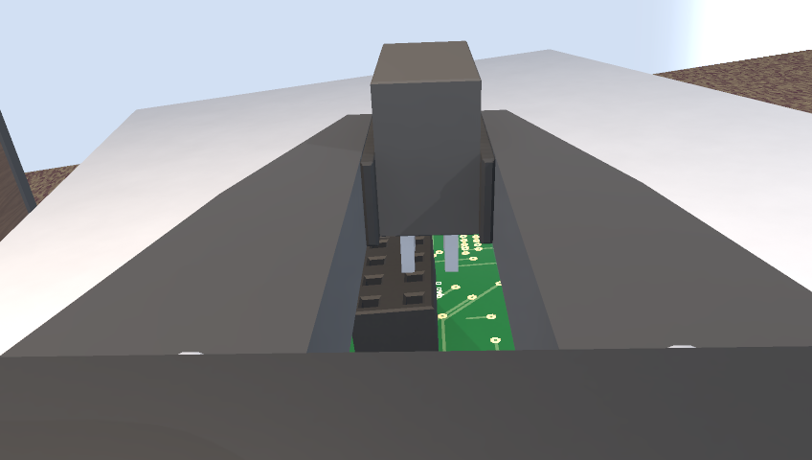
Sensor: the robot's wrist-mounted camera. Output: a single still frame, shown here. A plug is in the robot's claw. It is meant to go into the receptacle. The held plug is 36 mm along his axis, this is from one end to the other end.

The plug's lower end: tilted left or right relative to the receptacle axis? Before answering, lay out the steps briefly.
Lower end at (429, 238)
30 mm back along its center line: (425, 92)
If it were straight, that would be at (414, 91)
The difference has a component of 11.0 px right
At about 5.46 px/mm, that's 11.0 / 5.46 = 2.0 mm
Its tail end leans asin(2.0 / 30) = 4° that way, so its lower end points left
Final answer: Left
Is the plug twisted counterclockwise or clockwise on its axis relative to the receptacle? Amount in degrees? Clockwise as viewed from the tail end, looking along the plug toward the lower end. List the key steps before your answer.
Across its lower end, its midline runs from (403, 238) to (454, 237)
Matched to the receptacle, that would run from (403, 238) to (454, 237)
So it's rolled about 0°
Final answer: 0°
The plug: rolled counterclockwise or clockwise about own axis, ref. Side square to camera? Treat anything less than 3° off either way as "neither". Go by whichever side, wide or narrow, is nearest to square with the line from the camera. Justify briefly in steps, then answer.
Across its lower end, its midline runs from (403, 238) to (454, 237)
Square to the camera, that would run from (403, 238) to (454, 237)
So it's rolled about 0°
Final answer: neither
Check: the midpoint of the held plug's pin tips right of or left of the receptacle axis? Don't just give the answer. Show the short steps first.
Lower end at (429, 238), receptacle at (394, 268)
Gap along the axis ≈ 3.0 mm
Pushed straight in, it lands at (430, 251)
Its miss has a component of 37.3 px right
Scale that way ≈ 4.94 px/mm
Offset = 37.3 / 4.94 = 7.6 mm
Final answer: Right
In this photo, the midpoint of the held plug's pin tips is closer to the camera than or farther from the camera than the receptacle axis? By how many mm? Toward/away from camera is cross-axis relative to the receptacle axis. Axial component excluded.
5.7 mm farther
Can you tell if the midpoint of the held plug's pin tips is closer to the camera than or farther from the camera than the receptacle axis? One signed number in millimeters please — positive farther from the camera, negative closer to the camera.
5.7
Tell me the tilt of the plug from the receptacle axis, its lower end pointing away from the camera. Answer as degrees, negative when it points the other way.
3
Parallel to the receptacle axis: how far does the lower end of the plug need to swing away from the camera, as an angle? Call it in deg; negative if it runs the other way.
-3
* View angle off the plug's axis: 62°
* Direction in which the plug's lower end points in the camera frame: [0.04, 0.89, 0.45]
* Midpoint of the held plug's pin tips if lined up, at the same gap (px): (393, 254)
